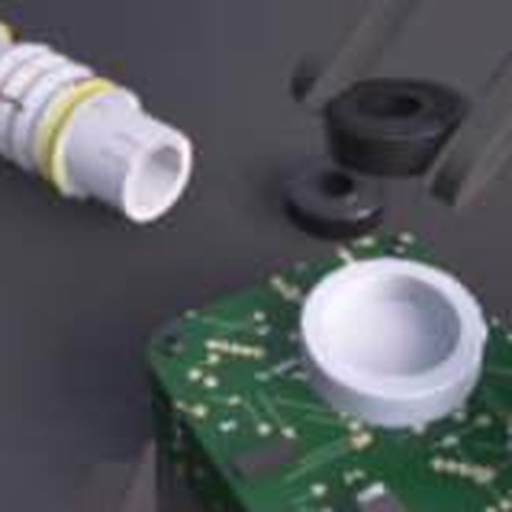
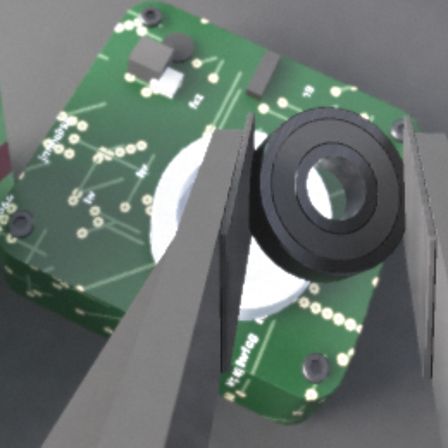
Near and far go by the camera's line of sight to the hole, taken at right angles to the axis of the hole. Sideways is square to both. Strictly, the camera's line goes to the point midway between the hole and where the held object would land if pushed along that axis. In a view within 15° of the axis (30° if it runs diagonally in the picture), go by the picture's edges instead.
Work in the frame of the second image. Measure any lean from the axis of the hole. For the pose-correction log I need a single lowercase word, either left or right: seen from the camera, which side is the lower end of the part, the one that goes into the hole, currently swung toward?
left

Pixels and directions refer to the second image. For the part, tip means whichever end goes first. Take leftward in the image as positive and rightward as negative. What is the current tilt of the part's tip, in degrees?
13°

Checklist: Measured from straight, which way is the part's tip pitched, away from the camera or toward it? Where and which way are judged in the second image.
The tip is pitched 4° away from the camera.

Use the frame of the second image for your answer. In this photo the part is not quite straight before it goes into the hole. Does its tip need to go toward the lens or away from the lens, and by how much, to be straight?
Toward the lens, 4°

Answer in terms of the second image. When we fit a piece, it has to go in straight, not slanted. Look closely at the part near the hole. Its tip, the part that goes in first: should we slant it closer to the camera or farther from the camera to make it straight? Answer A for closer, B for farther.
A

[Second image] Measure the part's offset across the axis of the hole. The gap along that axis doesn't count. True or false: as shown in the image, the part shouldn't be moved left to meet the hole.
False

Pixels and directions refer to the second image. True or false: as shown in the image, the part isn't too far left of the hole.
True

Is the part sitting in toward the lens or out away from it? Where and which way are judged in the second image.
in

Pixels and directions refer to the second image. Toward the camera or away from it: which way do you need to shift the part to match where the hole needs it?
Away
